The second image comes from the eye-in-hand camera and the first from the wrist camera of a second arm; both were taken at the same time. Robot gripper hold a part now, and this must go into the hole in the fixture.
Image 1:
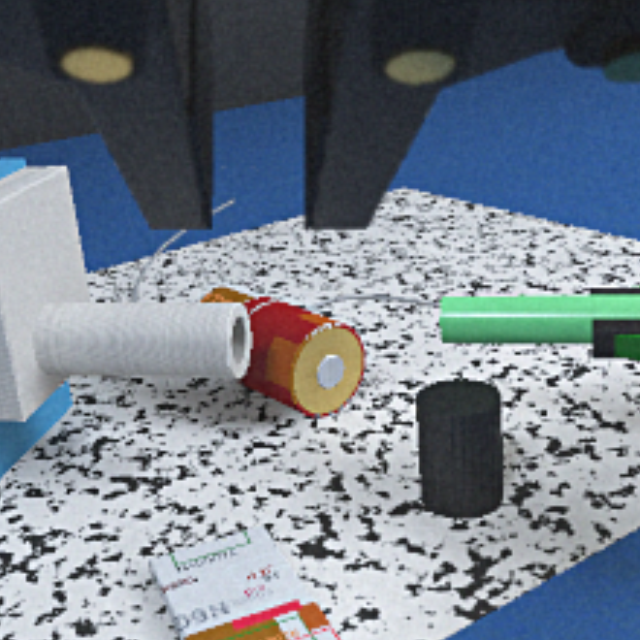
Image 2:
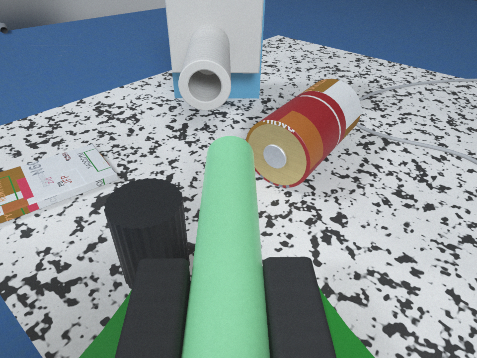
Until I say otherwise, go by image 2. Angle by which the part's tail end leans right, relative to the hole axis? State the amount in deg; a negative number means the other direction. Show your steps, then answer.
Tip at (230, 156)
50 mm back along its center line: (226, 313)
If it were straight, that would be at (233, 314)
The difference has a component of 7.1 px left
At about 5.71 px/mm, that's 7.1 / 5.71 = 1.2 mm
Its tail end leans asin(1.2 / 50) = 1° that way, so its tip points right
=> -1
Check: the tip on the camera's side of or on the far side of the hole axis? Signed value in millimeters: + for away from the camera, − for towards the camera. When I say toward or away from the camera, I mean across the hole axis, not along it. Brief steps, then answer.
Image 2: tip at (230, 156), hole at (204, 86)
Image 1: tip at (443, 319), hole at (240, 340)
Let g be the gap along the axis, d the offset away from image 2's camera, and s the offset to the right in image 2
s ≈ 10.2 mm
In image 2 it looks 18.4 mm out along the axis: 0.38 g + 0.92 d - 0.08 s = 18.4
In image 1 it looks 58.9 mm out along the axis: 0.95 g + 0.1 d + 0.29 s = 58.9
Solving: g = 59.3 mm, d = -3.6 mm
=> -3.6
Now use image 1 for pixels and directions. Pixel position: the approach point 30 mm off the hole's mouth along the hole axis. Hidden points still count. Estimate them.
(338, 341)
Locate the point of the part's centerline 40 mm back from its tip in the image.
(587, 320)
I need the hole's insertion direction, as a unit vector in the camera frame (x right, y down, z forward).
[-0.96, 0.00, 0.27]
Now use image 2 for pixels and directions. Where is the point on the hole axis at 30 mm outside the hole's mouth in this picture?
(200, 118)
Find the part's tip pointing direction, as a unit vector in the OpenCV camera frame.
[-0.01, -0.60, 0.80]
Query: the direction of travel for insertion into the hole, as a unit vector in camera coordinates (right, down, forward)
[-0.03, -0.61, 0.79]
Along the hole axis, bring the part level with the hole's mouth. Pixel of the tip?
(228, 80)
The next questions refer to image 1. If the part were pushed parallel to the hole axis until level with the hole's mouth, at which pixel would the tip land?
(248, 319)
